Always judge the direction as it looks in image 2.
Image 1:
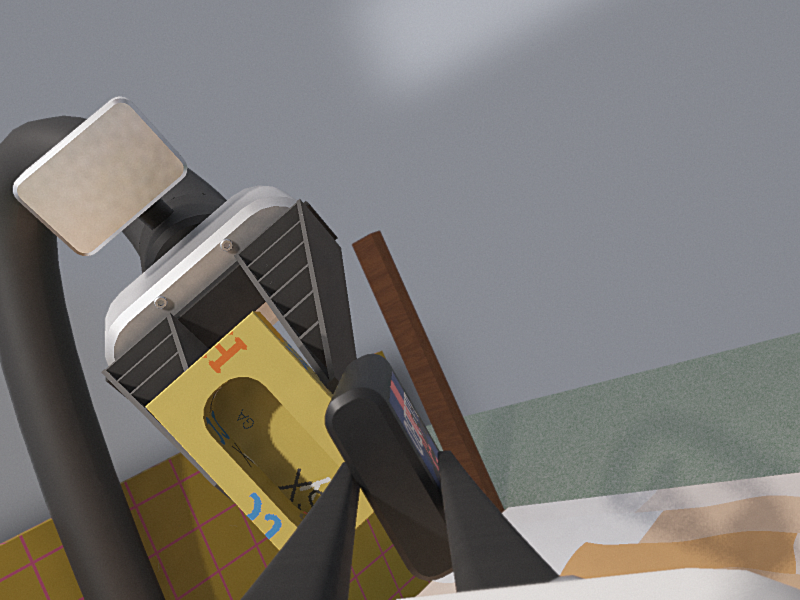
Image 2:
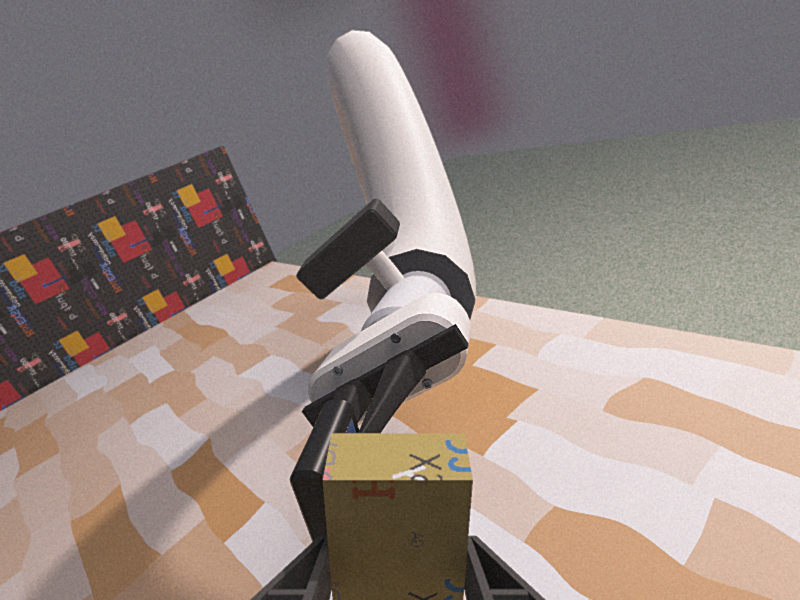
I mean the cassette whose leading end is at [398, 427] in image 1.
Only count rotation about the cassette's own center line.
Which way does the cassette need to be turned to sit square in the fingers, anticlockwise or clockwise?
anticlockwise

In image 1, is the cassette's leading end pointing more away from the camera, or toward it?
away

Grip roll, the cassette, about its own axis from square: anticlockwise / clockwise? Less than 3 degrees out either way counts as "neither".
clockwise
